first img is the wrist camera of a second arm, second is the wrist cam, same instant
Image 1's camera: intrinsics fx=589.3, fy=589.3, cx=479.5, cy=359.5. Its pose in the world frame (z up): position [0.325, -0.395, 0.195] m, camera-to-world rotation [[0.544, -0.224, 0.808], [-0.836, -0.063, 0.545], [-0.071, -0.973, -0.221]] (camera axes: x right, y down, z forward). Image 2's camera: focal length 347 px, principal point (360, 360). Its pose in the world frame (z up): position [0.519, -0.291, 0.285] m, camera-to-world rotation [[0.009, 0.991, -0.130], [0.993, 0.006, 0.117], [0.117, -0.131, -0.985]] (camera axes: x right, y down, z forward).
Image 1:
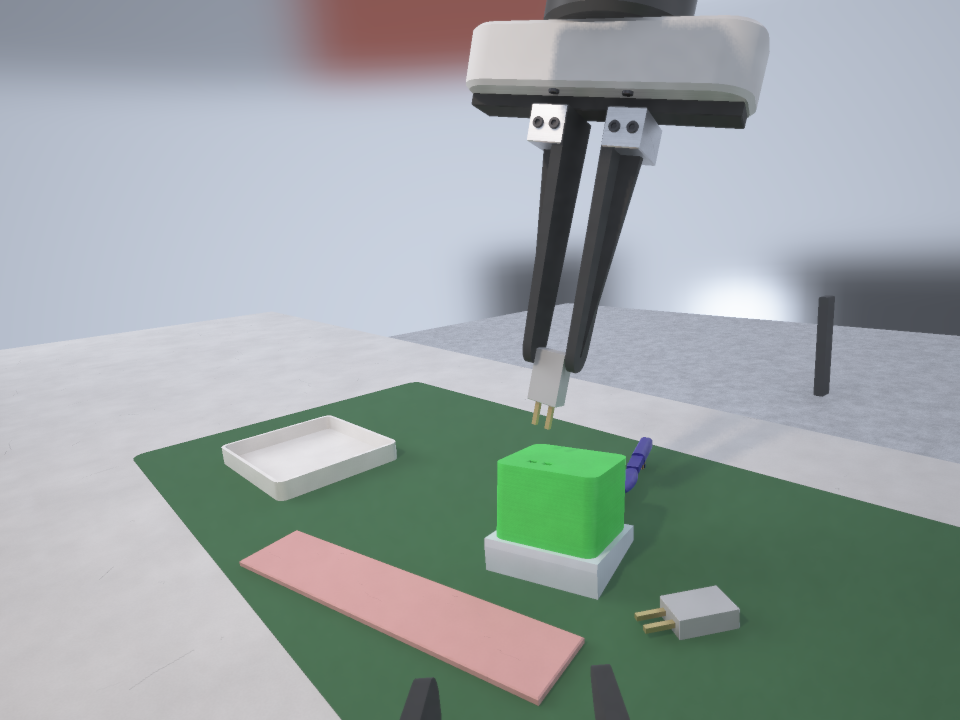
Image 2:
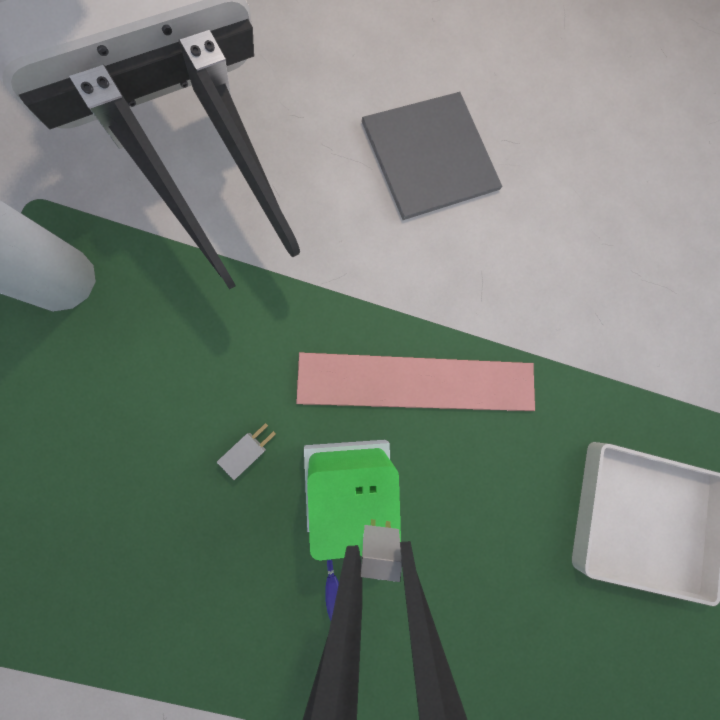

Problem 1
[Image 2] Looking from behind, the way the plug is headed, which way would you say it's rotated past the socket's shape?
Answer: Clockwise.

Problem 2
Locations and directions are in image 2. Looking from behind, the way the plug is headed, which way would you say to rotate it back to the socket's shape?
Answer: Counterclockwise.

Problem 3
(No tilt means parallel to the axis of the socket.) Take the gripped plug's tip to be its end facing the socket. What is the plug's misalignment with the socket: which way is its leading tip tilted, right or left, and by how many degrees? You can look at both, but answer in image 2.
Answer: Right, 9.5 degrees

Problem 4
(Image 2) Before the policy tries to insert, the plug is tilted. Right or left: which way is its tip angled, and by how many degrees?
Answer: Right, 9.5 degrees

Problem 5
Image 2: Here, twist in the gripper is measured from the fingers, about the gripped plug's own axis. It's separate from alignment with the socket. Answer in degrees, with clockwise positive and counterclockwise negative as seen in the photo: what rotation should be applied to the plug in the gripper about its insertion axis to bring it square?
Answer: -11.6°

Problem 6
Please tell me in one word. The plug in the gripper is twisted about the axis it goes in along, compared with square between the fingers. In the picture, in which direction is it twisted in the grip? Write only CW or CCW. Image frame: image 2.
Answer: CW

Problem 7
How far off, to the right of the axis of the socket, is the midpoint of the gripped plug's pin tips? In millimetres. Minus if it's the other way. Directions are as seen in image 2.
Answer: 1.4

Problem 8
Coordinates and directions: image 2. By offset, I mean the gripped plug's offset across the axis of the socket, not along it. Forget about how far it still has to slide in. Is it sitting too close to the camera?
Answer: No

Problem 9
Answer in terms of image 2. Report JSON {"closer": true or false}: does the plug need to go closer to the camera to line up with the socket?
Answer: {"closer": true}

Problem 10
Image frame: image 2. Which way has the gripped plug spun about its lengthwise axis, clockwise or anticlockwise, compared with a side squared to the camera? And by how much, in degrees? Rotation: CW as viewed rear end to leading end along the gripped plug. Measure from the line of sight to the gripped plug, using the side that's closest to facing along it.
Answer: Clockwise, 6.6°
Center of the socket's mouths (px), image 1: (540, 462)
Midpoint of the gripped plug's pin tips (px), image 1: (541, 426)
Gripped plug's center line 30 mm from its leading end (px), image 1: (551, 370)
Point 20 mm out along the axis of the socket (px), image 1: (540, 422)
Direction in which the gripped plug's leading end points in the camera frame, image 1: [-0.16, 0.97, 0.18]
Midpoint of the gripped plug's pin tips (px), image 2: (380, 522)
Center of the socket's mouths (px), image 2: (366, 490)
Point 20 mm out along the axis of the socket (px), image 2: (371, 505)
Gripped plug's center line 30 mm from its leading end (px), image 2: (381, 555)
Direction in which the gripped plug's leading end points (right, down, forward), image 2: [0.05, -0.03, 1.00]
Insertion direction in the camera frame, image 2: [-0.12, -0.03, 0.99]
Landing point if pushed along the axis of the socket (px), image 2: (375, 509)
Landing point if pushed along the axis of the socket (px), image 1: (540, 456)
